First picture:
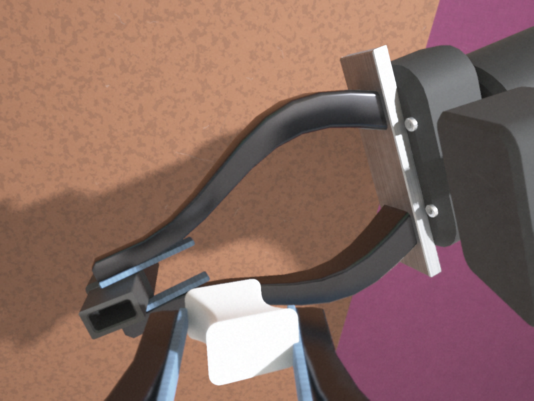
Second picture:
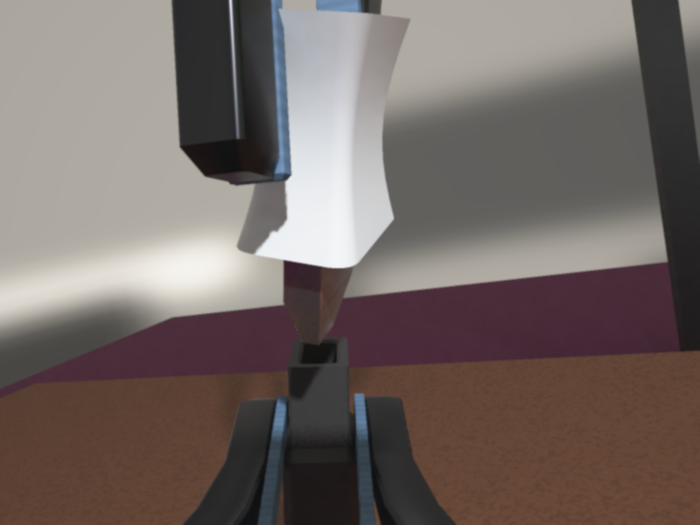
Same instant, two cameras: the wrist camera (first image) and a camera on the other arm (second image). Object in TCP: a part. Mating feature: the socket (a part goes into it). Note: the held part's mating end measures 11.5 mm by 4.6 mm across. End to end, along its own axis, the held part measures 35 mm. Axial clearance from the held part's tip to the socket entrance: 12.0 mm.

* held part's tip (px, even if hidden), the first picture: [211, 292]
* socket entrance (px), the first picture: [112, 316]
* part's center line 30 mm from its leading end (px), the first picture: [246, 335]
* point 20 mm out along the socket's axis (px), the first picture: [99, 355]
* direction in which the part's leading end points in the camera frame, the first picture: [-0.36, -0.11, 0.93]
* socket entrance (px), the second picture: [319, 351]
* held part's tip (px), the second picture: [318, 333]
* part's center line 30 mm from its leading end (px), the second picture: [327, 72]
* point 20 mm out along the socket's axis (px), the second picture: [316, 239]
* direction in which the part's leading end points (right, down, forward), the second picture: [-0.05, 0.92, 0.38]
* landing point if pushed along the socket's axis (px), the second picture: [320, 428]
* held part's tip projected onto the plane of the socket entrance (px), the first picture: [209, 274]
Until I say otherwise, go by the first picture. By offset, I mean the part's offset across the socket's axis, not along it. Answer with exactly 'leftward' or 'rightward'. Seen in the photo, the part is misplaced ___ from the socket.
rightward
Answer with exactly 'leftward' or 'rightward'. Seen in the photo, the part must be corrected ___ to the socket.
leftward
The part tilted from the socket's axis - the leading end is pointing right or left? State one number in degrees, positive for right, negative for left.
-10.3
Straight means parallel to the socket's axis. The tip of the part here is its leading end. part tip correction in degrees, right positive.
10.3
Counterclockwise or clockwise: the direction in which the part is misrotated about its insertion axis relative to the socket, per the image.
clockwise
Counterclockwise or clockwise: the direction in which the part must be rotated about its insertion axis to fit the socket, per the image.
counterclockwise
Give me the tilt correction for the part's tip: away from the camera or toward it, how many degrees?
Toward the camera, 10.0°
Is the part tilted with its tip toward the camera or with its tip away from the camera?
It's tilted 10.0° with its tip away from the camera.
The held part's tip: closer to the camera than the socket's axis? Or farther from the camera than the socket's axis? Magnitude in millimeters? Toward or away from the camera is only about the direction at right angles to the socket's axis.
closer, 16.4 mm
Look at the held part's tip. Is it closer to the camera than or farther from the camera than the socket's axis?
closer
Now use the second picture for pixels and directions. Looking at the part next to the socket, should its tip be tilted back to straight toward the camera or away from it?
Its tip should be tilted back toward the camera.
